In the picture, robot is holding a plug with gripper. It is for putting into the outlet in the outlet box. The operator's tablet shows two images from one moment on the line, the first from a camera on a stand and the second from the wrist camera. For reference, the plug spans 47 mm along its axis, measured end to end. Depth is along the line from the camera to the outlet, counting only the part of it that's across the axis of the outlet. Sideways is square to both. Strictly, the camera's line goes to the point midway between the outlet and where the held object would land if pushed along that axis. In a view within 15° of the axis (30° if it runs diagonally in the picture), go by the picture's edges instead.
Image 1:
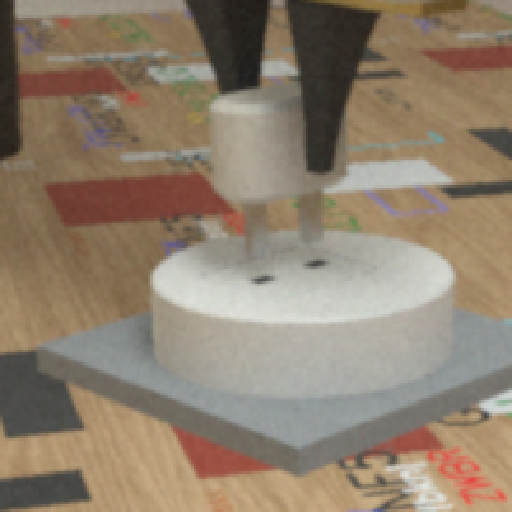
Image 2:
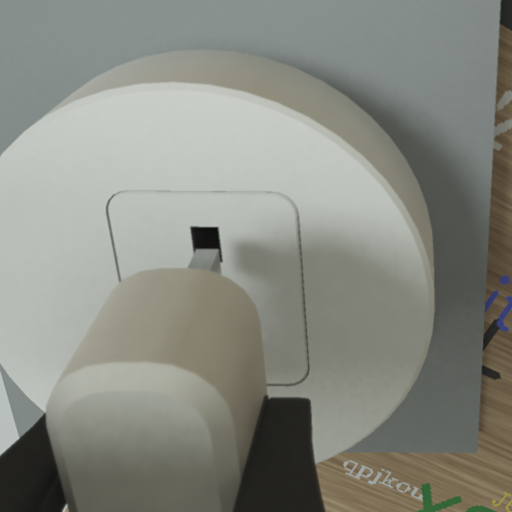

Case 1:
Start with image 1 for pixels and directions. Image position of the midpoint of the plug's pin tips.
(284, 247)

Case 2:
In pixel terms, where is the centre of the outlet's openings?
(289, 271)

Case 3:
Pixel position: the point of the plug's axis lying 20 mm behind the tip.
(282, 183)

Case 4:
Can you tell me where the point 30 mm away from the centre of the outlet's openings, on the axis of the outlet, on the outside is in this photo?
(288, 174)

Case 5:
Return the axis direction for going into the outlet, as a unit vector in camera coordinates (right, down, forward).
[0.00, 0.96, 0.29]

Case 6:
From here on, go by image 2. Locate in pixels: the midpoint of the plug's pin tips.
(216, 315)

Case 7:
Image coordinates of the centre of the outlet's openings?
(213, 294)

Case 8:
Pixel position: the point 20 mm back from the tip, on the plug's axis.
(192, 380)

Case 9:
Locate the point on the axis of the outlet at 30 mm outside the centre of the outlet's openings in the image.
(170, 392)

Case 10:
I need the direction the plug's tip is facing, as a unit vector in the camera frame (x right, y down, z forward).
[-0.04, -0.46, 0.89]

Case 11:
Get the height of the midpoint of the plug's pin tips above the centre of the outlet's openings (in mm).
7.0

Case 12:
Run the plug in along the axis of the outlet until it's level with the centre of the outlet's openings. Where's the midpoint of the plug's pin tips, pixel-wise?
(224, 295)

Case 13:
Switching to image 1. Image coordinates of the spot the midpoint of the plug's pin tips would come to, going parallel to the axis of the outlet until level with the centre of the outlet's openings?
(285, 270)

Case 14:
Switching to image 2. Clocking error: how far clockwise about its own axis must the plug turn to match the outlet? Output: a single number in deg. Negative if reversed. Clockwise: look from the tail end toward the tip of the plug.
0

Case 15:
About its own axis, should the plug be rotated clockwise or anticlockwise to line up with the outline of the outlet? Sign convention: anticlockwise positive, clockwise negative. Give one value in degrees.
0

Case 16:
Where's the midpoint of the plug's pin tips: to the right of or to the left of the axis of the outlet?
right

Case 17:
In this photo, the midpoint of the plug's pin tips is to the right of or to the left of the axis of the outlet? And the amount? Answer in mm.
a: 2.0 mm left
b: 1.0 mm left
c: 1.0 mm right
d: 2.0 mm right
d

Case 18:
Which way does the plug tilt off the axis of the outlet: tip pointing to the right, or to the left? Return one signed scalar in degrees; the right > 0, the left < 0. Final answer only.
-2

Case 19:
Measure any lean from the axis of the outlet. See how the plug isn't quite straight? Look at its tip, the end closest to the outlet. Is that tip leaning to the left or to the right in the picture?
Left
